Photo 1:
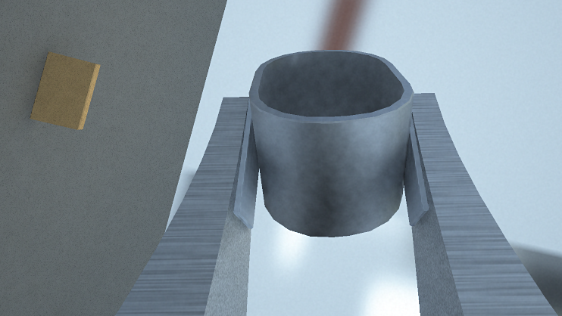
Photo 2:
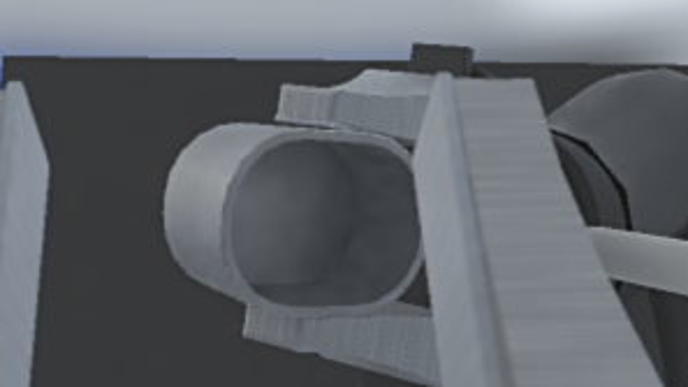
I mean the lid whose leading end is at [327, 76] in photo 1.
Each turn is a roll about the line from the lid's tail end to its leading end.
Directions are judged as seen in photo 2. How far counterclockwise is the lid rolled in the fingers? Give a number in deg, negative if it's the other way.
+5
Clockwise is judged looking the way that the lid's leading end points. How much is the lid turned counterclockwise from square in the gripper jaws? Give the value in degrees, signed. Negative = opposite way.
-5
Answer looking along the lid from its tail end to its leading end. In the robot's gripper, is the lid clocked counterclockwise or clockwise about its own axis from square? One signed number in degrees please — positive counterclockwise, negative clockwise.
-5
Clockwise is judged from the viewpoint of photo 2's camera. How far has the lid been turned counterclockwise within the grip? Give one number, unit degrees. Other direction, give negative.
+5
